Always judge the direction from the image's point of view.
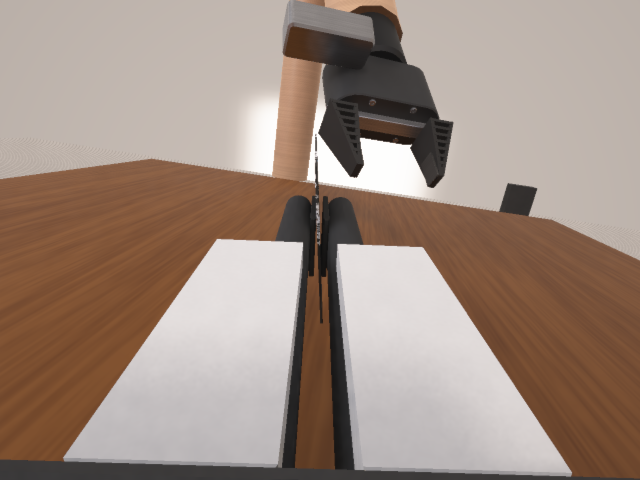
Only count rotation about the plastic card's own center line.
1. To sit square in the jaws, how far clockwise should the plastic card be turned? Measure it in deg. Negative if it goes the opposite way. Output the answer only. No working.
4
